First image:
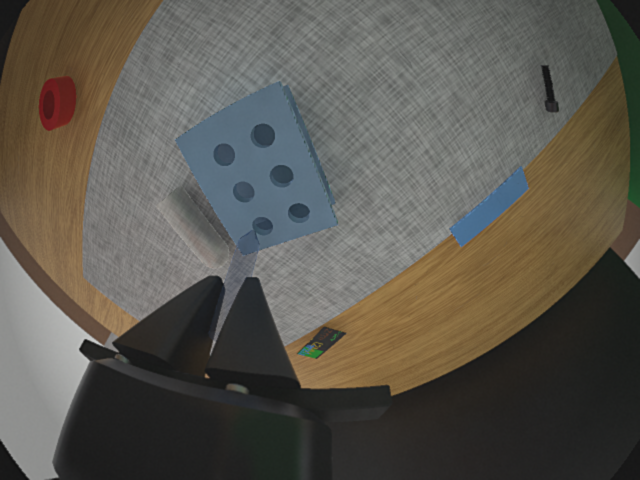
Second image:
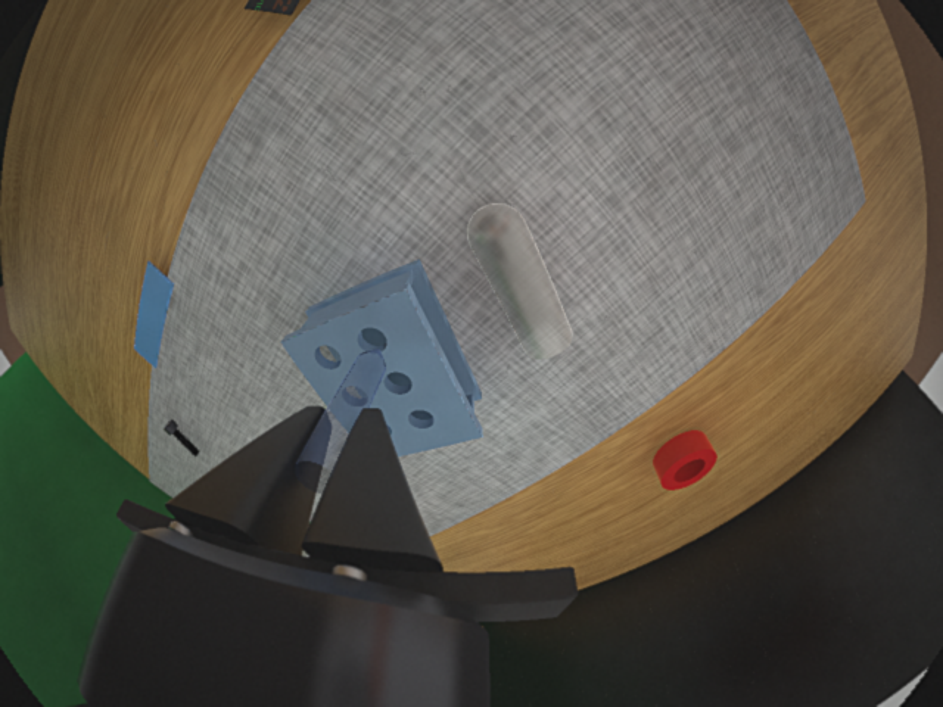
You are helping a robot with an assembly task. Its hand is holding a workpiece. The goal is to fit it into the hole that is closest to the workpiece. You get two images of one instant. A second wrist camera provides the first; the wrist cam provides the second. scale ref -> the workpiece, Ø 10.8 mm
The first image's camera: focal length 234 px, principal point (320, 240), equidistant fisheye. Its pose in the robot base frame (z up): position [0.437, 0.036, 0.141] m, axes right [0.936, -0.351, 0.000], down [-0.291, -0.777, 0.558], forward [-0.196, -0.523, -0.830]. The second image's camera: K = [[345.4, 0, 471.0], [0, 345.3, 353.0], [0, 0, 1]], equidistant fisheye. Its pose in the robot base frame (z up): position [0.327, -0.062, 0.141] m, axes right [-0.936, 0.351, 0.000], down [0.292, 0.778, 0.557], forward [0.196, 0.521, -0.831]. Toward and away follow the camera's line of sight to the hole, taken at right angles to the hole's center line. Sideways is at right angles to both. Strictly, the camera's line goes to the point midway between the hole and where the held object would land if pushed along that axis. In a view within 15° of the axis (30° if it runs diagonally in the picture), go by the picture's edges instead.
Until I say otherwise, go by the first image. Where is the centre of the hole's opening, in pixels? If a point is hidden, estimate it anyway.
(262, 226)
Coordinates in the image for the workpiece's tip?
(253, 231)
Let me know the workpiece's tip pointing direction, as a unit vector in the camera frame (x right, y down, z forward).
[-0.01, -0.64, 0.76]
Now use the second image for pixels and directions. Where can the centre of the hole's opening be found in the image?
(372, 341)
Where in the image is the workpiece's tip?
(377, 352)
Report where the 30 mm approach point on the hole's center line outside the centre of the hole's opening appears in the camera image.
(349, 392)
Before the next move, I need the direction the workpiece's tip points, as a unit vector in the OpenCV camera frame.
[0.01, -0.46, 0.89]
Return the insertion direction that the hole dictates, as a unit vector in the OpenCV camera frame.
[0.00, -0.56, 0.83]
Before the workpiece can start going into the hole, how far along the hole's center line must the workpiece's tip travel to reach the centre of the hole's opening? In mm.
6.7 mm
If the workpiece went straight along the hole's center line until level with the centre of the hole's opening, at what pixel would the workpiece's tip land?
(381, 342)
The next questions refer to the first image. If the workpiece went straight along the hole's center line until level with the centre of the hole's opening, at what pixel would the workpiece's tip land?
(255, 225)
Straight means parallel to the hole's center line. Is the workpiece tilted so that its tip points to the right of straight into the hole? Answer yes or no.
no
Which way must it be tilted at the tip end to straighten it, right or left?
right
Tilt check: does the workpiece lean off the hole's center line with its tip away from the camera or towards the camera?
towards
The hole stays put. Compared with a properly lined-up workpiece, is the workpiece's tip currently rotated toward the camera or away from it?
The tip is rotated 5.1° toward the camera.
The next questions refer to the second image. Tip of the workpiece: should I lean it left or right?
Left.
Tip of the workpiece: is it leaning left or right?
Right.
